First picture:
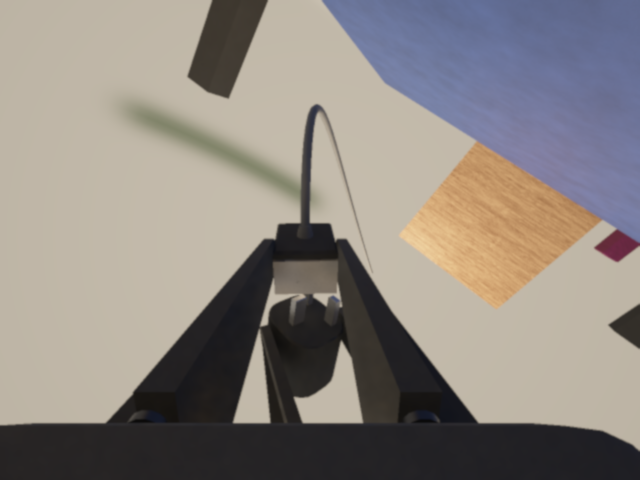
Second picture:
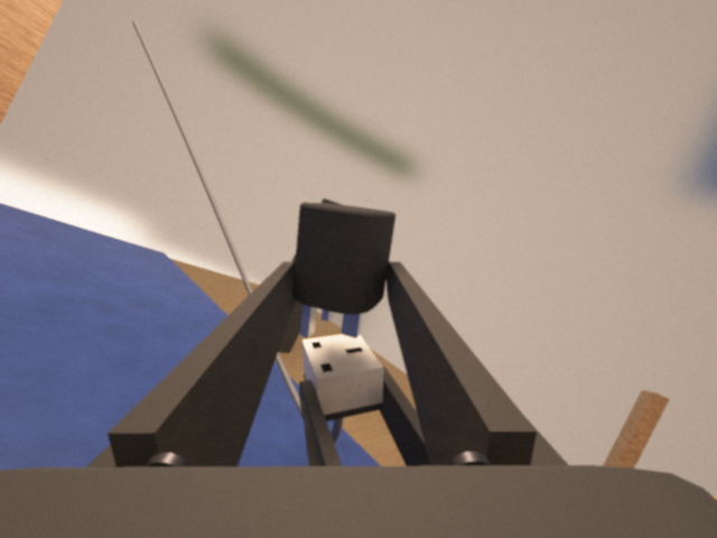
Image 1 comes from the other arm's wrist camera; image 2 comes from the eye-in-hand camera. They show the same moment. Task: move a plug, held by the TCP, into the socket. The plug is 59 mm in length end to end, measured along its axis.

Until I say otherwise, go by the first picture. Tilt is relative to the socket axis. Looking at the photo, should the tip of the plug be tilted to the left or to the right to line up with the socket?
To the left.
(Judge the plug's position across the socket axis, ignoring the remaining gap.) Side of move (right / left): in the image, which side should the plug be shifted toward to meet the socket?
Left
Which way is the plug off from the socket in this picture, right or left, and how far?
Right, 3 mm
